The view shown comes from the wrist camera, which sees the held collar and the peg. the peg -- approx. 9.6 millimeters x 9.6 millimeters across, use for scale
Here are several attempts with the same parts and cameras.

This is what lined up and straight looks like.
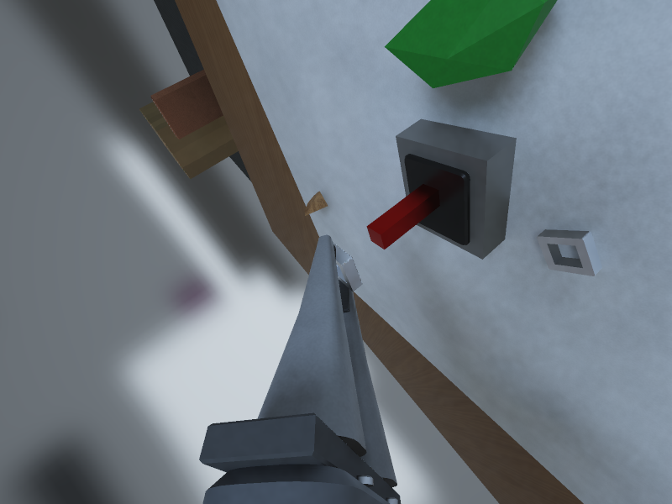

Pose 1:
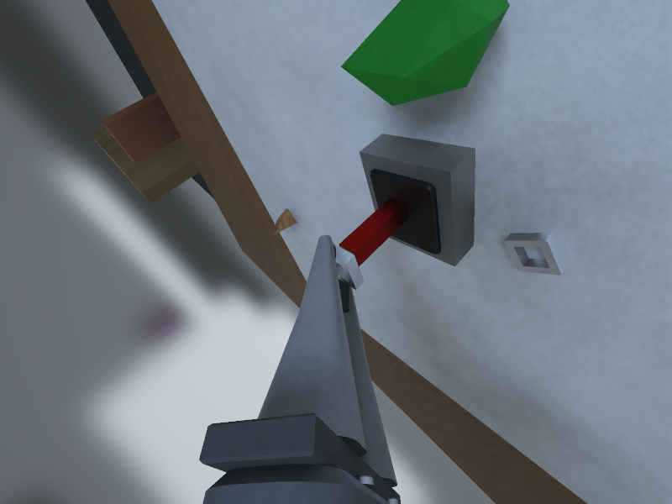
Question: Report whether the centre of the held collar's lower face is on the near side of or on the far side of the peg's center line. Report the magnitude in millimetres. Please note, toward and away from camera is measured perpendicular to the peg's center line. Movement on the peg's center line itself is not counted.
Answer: near side, 0.7 mm
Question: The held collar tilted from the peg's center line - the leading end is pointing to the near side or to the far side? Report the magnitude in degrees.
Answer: 0°
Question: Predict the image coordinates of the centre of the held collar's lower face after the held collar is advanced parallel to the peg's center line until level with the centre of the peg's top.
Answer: [349, 256]

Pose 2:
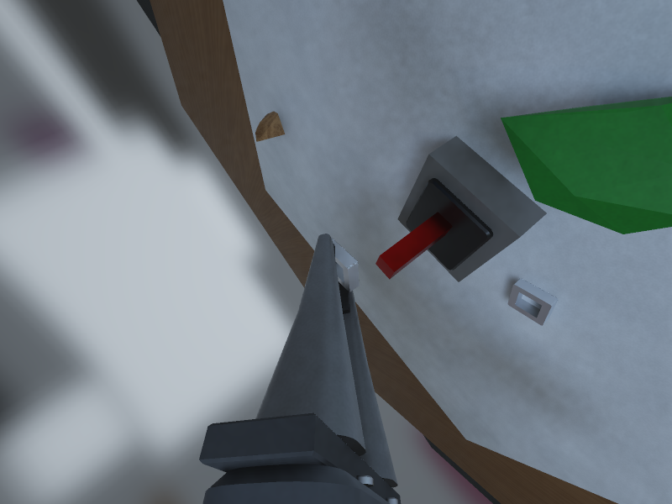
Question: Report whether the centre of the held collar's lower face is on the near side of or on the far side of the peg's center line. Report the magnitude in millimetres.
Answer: far side, 3.0 mm
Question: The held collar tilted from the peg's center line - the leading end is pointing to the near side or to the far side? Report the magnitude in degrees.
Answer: far side, 3°
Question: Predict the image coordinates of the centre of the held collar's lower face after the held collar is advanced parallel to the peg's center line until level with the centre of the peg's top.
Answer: [365, 247]

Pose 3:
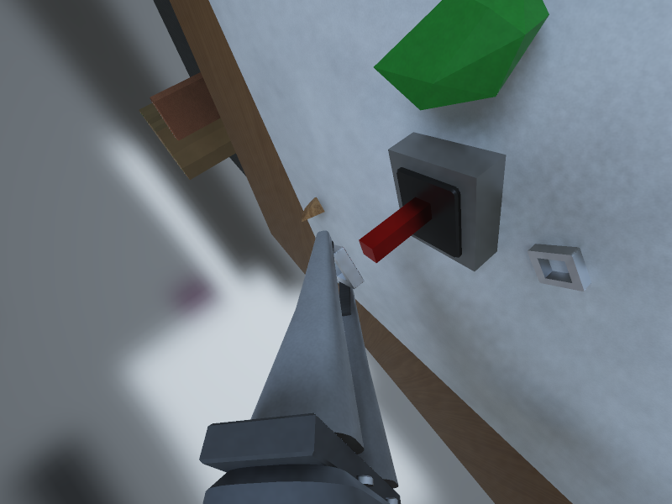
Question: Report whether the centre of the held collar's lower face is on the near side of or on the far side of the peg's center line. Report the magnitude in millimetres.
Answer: near side, 2.7 mm
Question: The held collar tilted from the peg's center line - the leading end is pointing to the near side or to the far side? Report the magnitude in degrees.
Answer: 0°
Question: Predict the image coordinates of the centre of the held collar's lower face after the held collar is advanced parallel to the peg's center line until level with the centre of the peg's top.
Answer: [365, 245]
